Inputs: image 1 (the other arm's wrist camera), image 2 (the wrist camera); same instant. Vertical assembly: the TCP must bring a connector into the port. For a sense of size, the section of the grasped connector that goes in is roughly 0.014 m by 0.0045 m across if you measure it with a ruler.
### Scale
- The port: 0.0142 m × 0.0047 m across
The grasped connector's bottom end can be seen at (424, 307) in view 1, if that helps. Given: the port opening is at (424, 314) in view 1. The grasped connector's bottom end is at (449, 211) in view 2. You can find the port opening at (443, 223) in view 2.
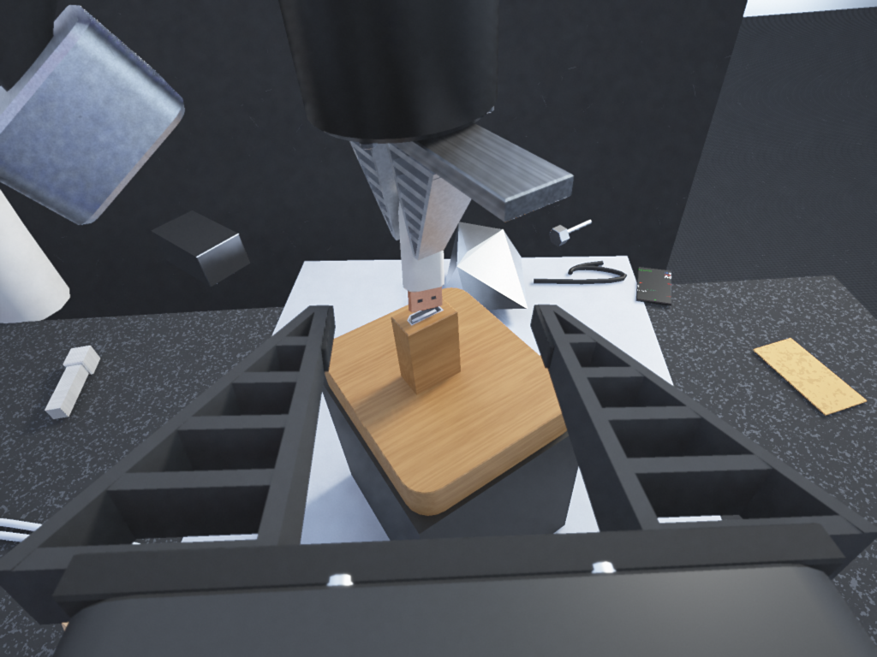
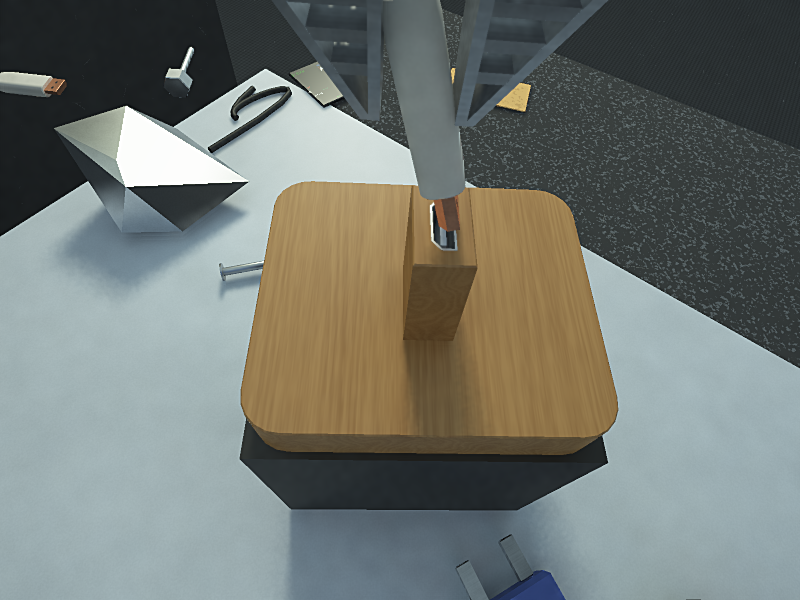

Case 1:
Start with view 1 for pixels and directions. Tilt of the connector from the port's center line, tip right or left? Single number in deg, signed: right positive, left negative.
-4
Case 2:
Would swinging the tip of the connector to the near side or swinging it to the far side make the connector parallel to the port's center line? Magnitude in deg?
20° to the far side
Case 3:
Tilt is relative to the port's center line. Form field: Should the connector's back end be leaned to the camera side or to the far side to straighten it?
The back end should be leaned 20° to the camera side.
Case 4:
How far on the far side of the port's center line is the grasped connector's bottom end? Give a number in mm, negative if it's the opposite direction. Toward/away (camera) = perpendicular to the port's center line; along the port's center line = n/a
-0.7
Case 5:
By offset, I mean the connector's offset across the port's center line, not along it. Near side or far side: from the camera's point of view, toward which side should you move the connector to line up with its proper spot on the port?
Far side
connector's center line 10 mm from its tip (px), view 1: (423, 284)
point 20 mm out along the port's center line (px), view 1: (419, 274)
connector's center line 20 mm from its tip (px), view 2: (433, 129)
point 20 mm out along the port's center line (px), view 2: (456, 157)
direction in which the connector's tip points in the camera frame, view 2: [0.22, 0.68, 0.70]
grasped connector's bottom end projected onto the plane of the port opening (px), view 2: (446, 223)
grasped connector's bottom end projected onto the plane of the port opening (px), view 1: (425, 315)
